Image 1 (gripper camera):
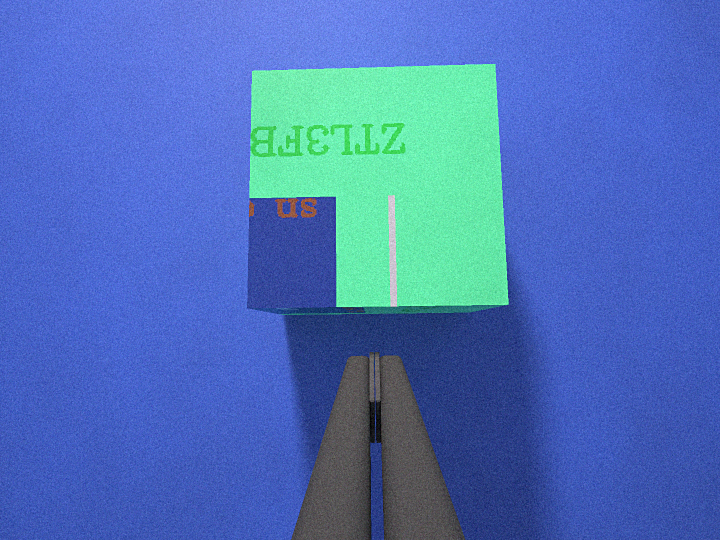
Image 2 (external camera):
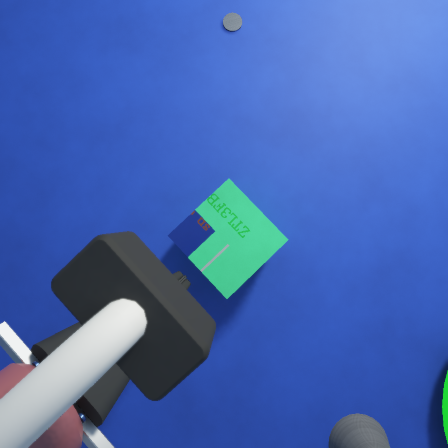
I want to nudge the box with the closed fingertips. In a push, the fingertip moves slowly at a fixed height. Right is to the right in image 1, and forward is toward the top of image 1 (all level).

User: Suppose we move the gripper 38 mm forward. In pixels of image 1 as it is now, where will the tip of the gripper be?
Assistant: (373, 244)

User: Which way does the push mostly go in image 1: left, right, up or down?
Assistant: up

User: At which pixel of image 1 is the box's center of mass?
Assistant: (374, 206)

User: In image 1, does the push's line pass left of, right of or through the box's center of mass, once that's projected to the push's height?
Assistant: Through it

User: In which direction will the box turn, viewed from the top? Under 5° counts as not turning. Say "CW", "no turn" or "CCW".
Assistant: no turn
